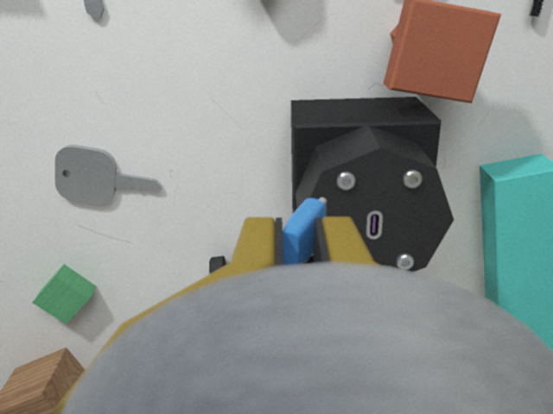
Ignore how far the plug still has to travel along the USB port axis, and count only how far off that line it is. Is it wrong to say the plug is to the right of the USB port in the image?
Yes
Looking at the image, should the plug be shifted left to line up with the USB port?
No
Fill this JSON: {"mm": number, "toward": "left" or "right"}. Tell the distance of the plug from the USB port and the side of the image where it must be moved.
{"mm": 14.5, "toward": "right"}
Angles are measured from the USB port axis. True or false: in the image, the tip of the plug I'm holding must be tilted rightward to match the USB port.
False
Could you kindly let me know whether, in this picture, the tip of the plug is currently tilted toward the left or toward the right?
The tip is tilted toward the right.
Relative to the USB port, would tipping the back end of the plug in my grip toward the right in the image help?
Yes
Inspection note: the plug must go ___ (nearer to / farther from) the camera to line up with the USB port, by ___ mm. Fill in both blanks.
Farther from, 21.9 mm
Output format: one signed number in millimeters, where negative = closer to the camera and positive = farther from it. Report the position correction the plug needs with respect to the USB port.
21.9
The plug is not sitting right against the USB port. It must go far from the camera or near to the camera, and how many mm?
Far from the camera, by 21.9 mm.
